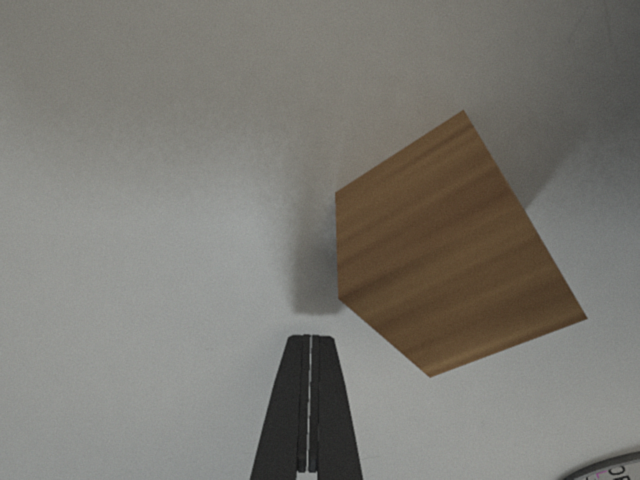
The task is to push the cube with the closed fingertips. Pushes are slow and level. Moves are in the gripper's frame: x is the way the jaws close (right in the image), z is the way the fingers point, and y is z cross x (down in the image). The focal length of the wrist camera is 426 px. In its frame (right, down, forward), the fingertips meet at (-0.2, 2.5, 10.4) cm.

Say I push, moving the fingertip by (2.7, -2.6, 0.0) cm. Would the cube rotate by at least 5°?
Yes.
